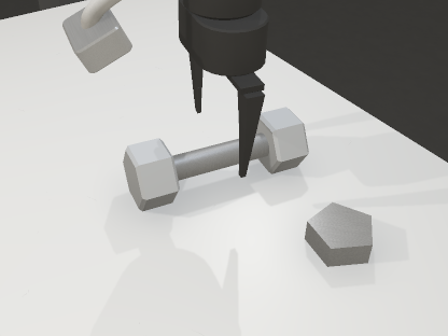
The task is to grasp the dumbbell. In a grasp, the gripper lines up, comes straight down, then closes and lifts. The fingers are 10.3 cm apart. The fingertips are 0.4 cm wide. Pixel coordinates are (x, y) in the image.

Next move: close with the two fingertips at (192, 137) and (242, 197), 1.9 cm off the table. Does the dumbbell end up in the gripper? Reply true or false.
true
